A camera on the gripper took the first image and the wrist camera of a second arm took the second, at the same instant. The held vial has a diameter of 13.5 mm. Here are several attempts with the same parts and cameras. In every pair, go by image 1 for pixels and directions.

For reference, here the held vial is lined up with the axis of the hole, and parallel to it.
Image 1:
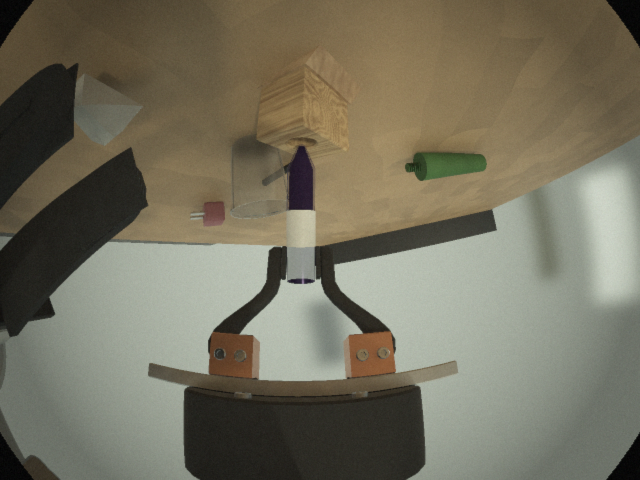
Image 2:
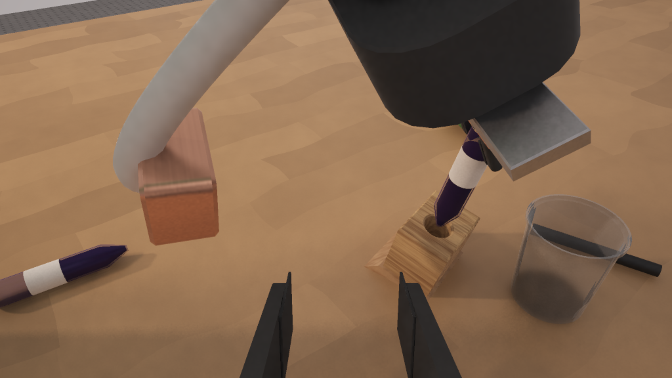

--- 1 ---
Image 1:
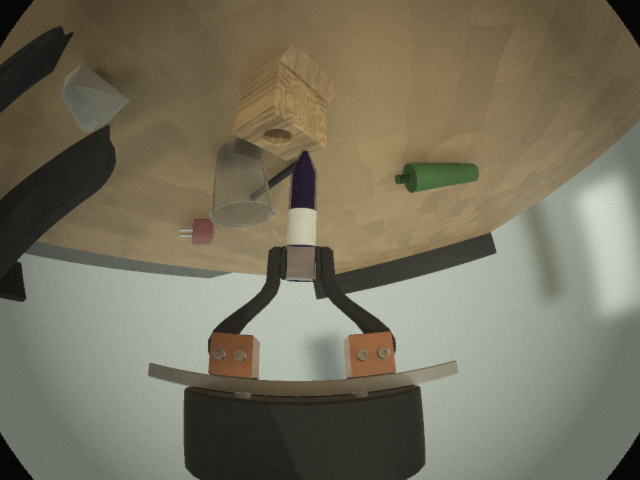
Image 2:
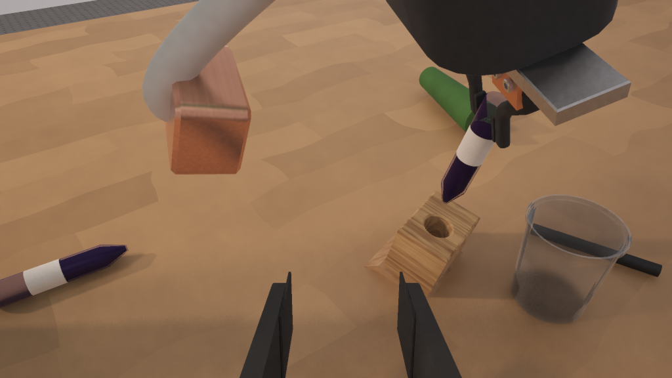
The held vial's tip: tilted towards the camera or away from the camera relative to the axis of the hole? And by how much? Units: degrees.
towards, 1°
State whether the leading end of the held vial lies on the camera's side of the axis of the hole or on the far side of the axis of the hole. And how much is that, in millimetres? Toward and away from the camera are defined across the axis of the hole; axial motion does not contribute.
far side, 8.3 mm
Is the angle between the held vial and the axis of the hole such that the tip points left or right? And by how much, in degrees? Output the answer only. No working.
right, 2°
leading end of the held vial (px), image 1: (305, 150)
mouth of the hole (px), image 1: (277, 138)
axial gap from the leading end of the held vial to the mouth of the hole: 2.4 mm

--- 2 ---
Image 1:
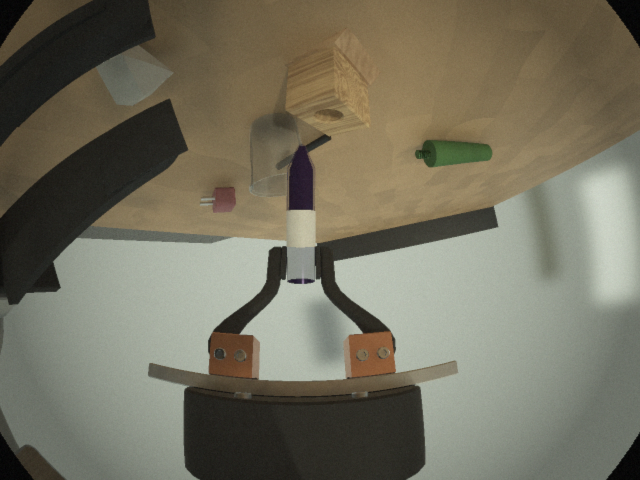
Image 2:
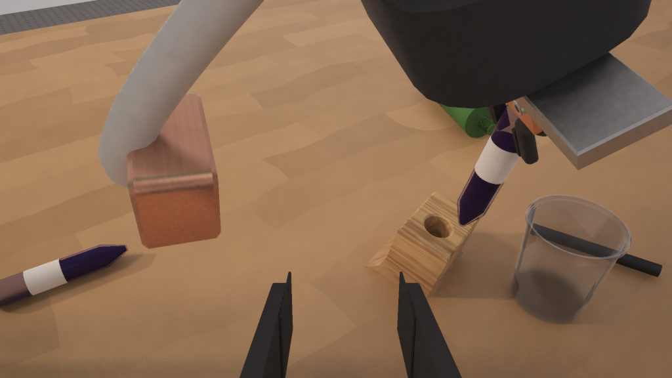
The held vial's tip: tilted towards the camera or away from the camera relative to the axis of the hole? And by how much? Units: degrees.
0°
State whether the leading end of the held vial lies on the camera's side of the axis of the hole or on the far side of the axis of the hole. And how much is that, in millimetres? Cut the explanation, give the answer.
camera's side, 0.7 mm
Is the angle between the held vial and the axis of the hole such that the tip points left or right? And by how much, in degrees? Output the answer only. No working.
0°
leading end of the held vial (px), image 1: (301, 145)
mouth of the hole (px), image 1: (328, 116)
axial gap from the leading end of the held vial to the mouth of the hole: 16.9 mm
